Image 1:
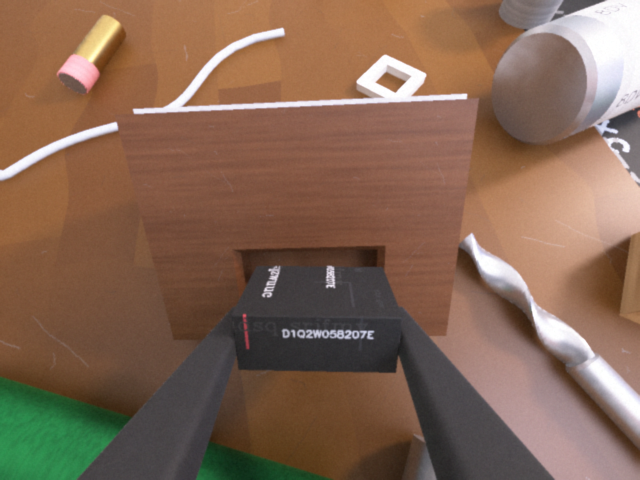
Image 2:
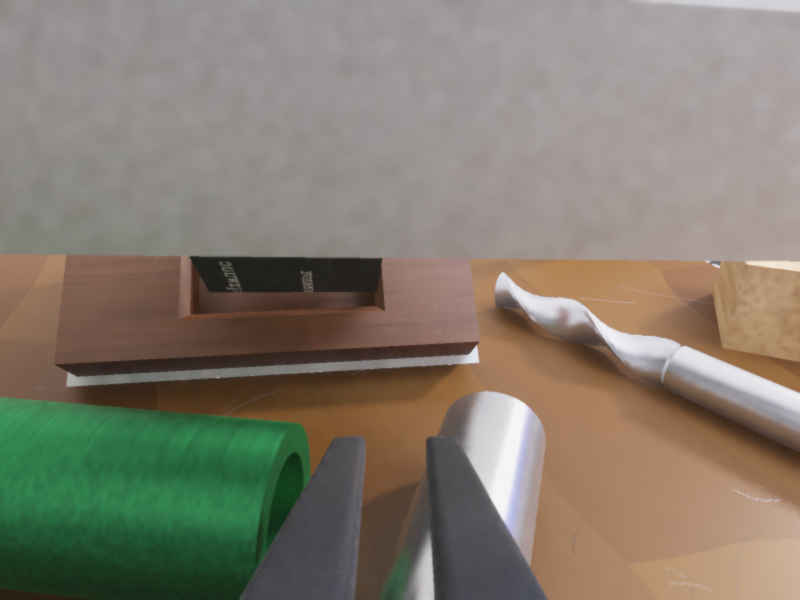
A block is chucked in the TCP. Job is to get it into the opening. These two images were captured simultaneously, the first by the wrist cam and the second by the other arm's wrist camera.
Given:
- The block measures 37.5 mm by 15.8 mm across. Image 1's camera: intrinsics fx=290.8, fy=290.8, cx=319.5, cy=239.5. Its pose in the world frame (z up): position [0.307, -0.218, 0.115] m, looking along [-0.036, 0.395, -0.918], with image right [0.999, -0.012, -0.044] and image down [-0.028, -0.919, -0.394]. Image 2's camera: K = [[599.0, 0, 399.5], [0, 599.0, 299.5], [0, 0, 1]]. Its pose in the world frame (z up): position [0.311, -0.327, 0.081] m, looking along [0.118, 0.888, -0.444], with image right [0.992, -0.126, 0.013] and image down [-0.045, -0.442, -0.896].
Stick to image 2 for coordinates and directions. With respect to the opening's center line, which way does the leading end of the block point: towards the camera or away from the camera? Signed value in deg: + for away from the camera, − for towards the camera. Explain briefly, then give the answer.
Leading end at [295, 260]
10 mm back along its center line: [292, 242]
If it were straight, that would be at [292, 242]
The difference has a component of 0.0 px towards the camera
At about 4.19 px/mm, that's 0.0 / 4.19 = 0.0 mm
Its tail end leans asin(0.0 / 10) = 0° that way
So: 0
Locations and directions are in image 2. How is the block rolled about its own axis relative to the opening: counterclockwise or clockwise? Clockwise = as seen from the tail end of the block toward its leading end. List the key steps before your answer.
Across its leading end, its midline runs from [212, 260] to [375, 260]
Matched to the opening, that would run from [211, 263] to [375, 258]
So it's rolled about 2° clockwise
So: clockwise
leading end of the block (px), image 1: [319, 289]
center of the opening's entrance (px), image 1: [310, 283]
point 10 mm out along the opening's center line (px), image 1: [308, 301]
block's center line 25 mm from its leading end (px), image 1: [316, 344]
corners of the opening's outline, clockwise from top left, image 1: [239, 255], [378, 251], [376, 310], [247, 313]
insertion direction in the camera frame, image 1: [0.02, -0.35, 0.94]
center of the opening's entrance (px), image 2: [282, 265]
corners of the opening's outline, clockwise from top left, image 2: [190, 228], [370, 223], [376, 303], [187, 311]
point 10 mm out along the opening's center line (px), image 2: [278, 247]
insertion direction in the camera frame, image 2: [-0.10, 0.34, 0.94]
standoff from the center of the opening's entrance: 3.0 mm
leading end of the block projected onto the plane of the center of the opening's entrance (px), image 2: [296, 266]
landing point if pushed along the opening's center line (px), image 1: [319, 284]
